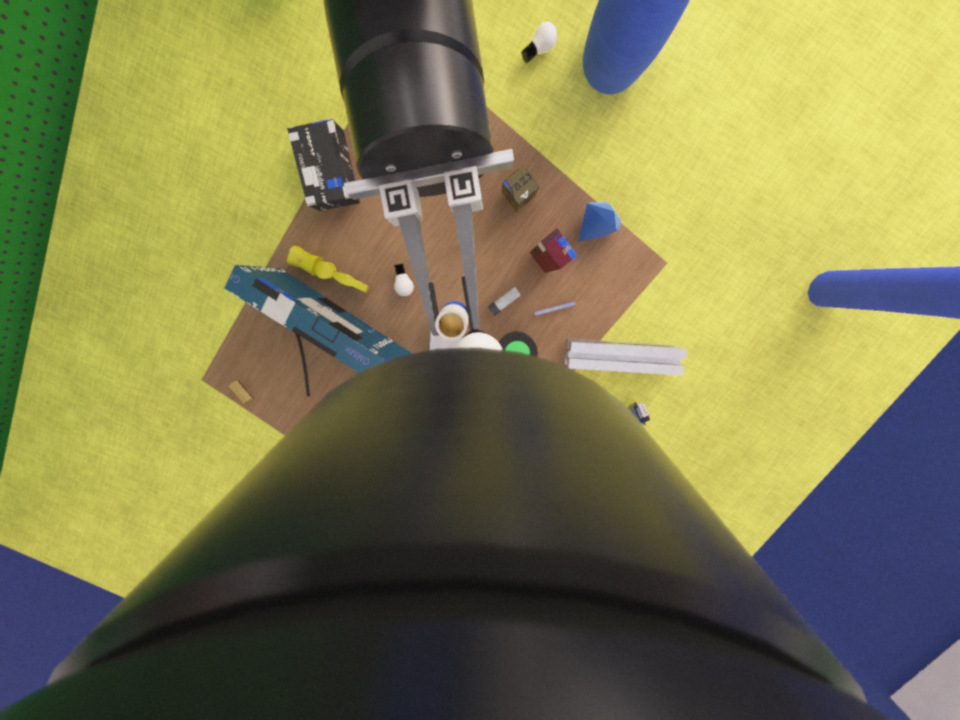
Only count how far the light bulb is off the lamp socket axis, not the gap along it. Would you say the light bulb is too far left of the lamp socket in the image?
No

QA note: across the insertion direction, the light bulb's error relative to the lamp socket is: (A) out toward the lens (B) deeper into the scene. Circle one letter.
B

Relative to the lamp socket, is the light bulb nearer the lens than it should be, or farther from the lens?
Farther
